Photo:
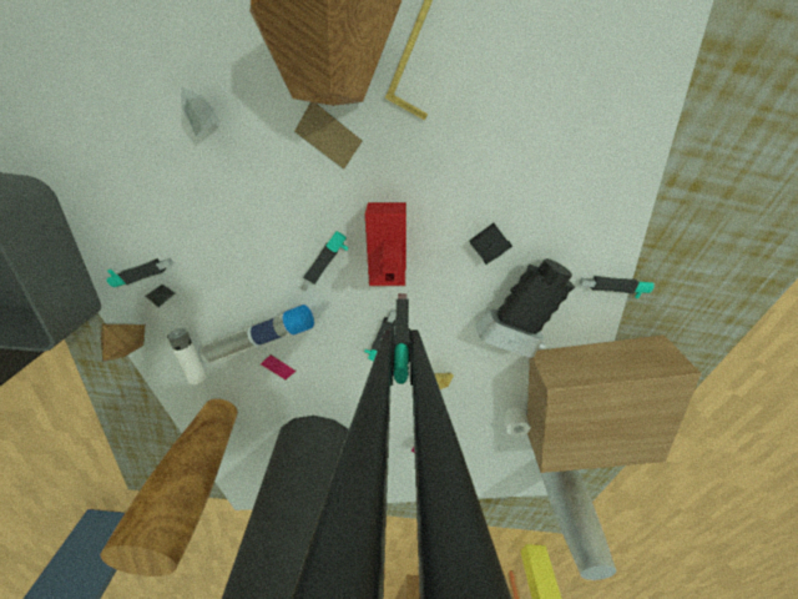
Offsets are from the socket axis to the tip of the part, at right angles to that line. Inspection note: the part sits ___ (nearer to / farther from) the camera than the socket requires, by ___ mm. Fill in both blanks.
Nearer to, 2 mm

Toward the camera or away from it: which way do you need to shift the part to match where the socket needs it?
Away

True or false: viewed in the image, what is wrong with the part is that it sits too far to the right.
True

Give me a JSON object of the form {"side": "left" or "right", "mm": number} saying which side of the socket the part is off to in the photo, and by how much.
{"side": "right", "mm": 7}

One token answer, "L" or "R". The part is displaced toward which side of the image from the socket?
R
